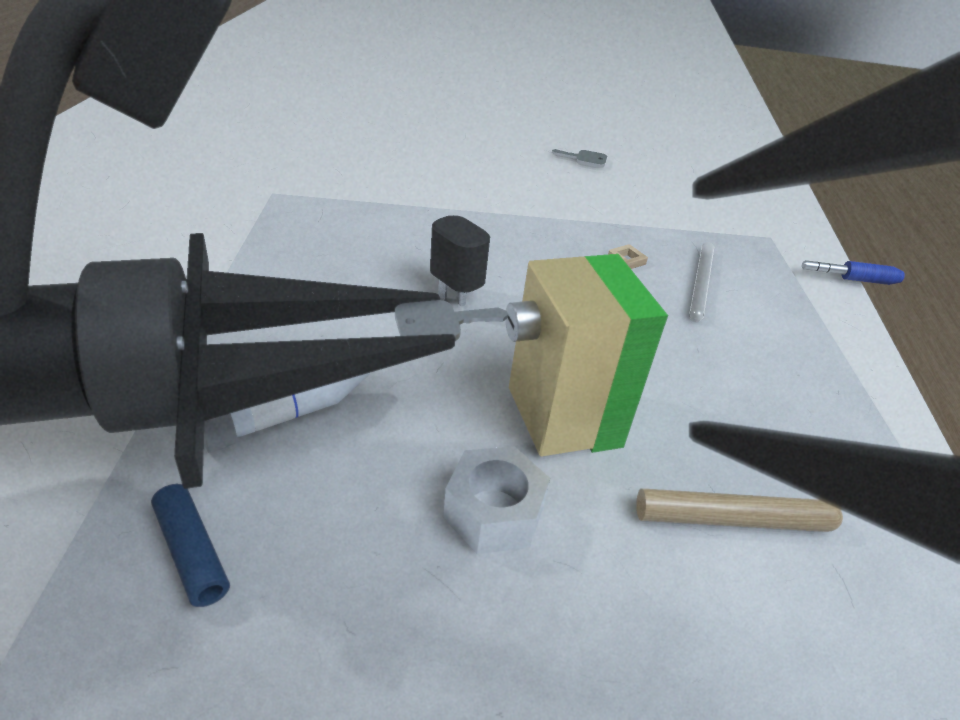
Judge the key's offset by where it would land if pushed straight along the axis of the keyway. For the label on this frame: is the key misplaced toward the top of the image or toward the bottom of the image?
Top

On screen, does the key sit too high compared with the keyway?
Yes

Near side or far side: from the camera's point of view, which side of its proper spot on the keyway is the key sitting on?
Near side

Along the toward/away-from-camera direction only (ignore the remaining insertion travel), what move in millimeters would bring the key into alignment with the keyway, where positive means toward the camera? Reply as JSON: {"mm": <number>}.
{"mm": -2.5}
